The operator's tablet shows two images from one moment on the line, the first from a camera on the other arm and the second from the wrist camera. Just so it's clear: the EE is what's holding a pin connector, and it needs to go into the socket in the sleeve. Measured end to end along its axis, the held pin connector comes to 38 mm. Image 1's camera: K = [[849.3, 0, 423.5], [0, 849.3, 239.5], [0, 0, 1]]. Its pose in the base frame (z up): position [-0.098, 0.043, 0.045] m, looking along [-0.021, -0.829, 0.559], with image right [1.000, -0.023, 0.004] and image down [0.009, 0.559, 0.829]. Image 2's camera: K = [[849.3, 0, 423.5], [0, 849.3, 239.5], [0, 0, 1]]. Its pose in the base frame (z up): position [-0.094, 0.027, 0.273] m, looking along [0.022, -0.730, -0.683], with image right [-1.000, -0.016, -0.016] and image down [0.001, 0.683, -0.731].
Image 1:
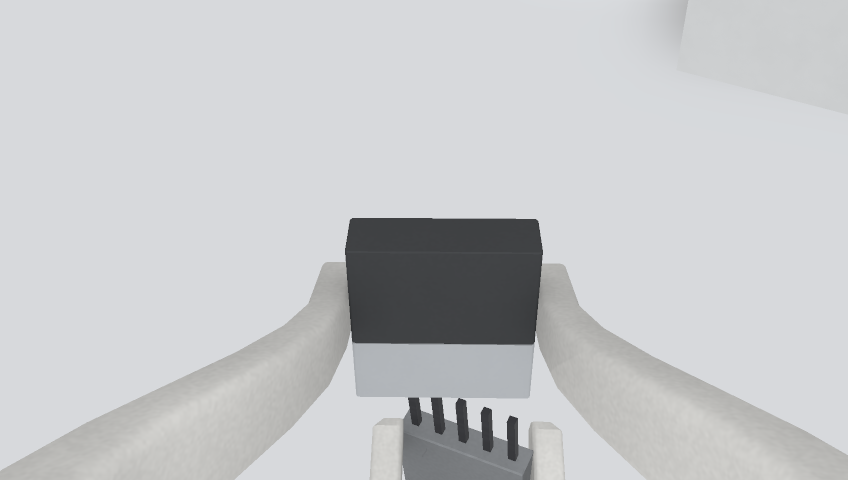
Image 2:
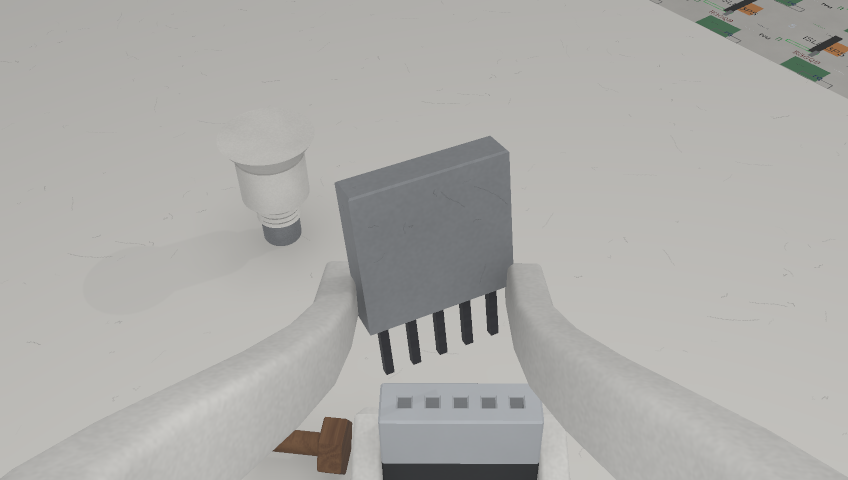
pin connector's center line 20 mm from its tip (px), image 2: (432, 260)

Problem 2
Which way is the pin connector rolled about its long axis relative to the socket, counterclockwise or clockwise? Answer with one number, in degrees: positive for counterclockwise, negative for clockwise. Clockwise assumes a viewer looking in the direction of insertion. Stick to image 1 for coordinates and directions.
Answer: 25
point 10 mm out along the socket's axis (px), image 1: (442, 419)

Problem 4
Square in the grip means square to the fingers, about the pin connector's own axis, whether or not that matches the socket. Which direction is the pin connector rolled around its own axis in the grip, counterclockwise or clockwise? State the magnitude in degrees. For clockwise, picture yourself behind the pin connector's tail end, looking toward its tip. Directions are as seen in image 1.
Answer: 25° counterclockwise
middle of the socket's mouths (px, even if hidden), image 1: (442, 379)
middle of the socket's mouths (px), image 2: (460, 401)

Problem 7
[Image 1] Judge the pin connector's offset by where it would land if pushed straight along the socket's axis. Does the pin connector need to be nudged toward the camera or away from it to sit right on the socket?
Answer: Toward it
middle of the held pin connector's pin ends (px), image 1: (460, 402)
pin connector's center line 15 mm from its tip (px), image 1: (464, 449)
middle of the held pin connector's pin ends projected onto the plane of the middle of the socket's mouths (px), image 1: (461, 364)

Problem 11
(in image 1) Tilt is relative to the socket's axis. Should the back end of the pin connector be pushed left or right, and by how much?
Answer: Left, 4°

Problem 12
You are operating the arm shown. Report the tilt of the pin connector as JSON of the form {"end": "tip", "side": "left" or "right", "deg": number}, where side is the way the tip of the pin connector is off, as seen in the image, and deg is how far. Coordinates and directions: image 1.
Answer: {"end": "tip", "side": "left", "deg": 4}
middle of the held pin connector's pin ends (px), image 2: (441, 351)
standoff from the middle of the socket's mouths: 9.5 mm
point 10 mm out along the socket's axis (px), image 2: (461, 365)

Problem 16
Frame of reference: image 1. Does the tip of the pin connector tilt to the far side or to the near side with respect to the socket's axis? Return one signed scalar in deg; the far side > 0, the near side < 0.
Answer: -6

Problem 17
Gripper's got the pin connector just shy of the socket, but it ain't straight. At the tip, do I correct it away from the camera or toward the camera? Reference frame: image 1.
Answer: Away
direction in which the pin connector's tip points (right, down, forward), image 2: [0.09, 0.81, 0.57]
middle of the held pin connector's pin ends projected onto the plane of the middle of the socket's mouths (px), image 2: (442, 385)
